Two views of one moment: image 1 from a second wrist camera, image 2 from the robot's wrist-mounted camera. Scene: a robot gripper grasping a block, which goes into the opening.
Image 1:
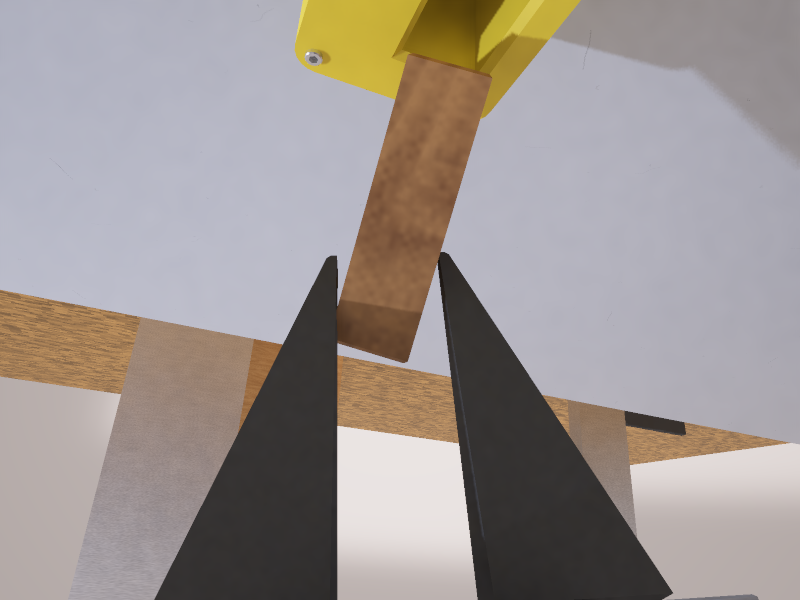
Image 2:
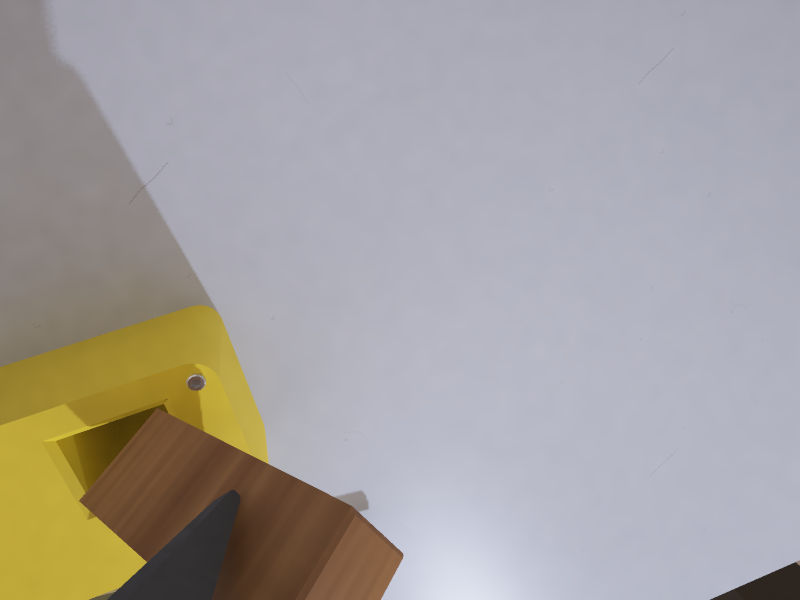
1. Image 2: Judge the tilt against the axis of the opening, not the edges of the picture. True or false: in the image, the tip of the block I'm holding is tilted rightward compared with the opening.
False
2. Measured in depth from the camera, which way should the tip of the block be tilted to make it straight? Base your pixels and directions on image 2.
Toward the camera
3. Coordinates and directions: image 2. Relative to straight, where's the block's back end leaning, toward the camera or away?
It's leaning toward the camera.
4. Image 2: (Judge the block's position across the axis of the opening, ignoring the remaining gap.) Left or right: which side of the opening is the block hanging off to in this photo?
right
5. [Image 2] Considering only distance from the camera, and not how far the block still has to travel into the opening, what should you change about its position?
Move it farther from the camera
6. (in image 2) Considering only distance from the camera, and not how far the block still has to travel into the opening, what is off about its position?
It is too close to the camera
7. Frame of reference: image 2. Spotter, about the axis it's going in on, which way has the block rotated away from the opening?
Counterclockwise
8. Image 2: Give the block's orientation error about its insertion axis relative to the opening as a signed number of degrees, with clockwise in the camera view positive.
-21°
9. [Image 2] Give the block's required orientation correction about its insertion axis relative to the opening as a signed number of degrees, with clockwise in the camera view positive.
21°
